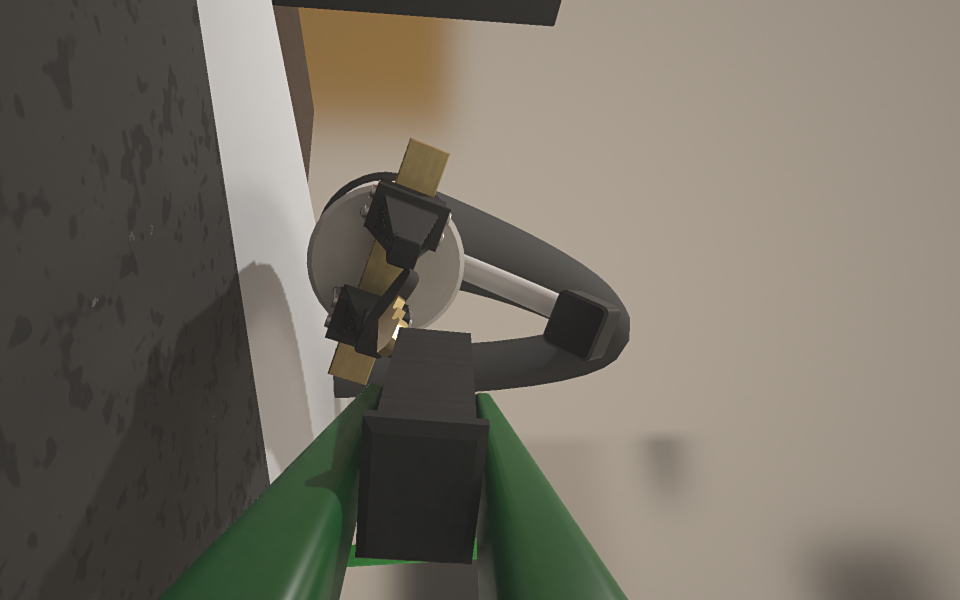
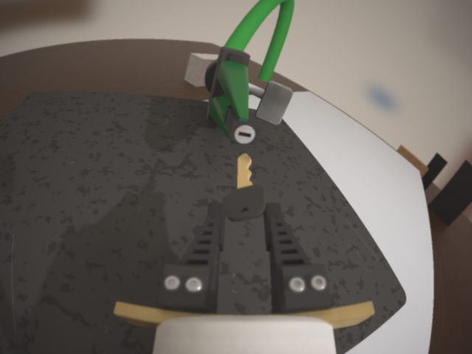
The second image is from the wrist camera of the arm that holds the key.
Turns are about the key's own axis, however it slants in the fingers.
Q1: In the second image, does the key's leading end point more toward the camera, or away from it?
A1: away
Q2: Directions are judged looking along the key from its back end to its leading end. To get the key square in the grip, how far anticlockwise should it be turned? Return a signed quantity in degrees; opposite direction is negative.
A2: -18
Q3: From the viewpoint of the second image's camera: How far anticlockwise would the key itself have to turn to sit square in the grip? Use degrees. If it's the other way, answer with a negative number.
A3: -18
